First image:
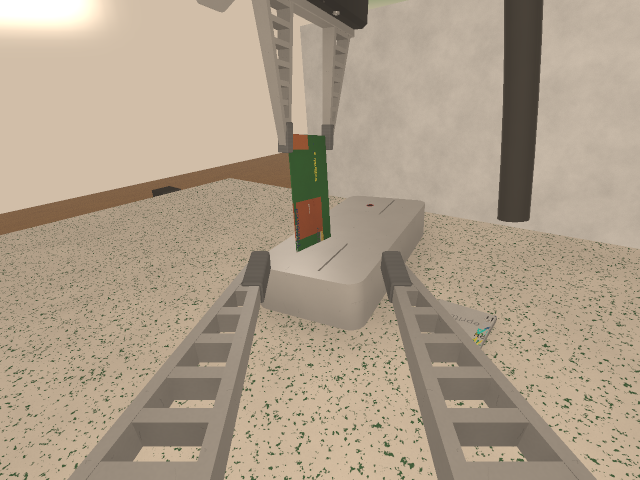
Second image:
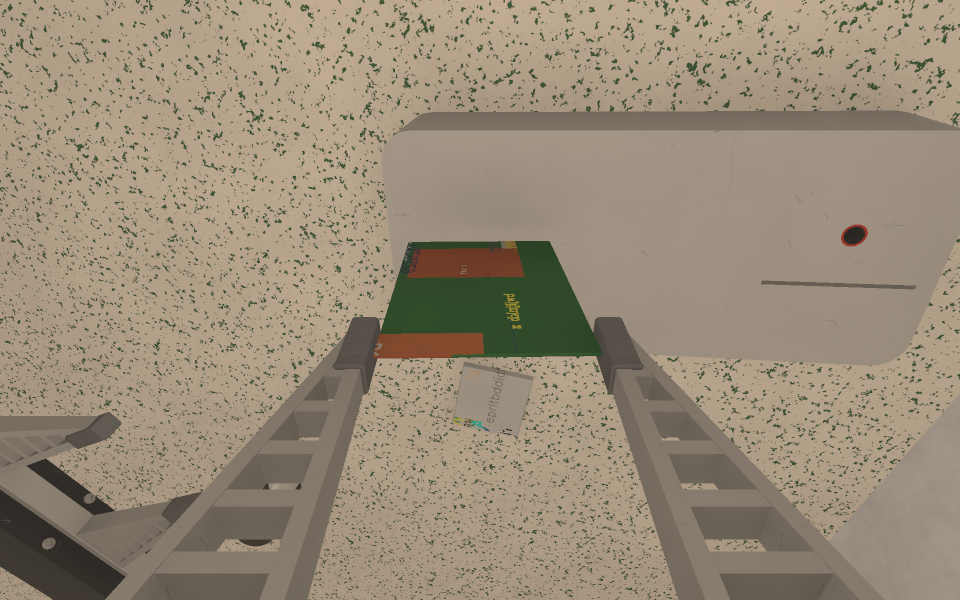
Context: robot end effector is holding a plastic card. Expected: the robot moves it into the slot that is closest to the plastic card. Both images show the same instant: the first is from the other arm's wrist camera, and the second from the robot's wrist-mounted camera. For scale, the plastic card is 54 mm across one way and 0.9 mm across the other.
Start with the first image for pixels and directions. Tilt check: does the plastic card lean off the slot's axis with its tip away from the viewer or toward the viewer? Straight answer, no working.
toward
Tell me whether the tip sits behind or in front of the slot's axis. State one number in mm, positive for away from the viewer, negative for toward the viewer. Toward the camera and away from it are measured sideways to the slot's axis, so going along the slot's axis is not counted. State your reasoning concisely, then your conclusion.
The first image: tip at (315, 244), slot at (334, 256)
The second image: tip at (479, 242), slot at (483, 272)
Let g be the gap along the axis, d the offset away from the first image's camera, and s the offset to the right in the first image
s ≈ -15.1 mm
In the first image it looks 10.6 mm out along the axis: 0.9 g + 0.43 d + 0.01 s = 10.6
In the second image it looks -10.9 mm out along the axis: 0.45 g - 0.61 d + 0.65 s = -10.9
Solving: g = 8.2 mm, d = 7.8 mm
=> 7.8
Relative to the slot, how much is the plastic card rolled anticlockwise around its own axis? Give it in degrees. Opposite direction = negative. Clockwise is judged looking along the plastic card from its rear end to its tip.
-1
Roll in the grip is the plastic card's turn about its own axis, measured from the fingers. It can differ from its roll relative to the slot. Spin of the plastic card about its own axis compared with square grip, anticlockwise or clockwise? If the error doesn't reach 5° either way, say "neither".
neither
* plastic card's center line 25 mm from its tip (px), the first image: (312, 213)
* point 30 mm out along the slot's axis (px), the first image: (332, 220)
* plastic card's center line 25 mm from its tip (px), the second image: (481, 265)
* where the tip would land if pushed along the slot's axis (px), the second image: (481, 234)
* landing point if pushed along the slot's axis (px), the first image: (315, 253)
